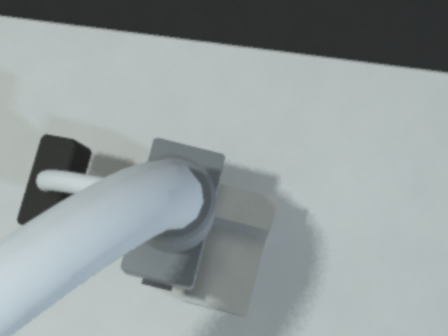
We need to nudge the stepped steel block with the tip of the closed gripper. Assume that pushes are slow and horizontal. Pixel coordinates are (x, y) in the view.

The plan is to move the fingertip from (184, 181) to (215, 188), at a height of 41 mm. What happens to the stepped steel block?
It slides, and turns clockwise by about 5° (seen from above).
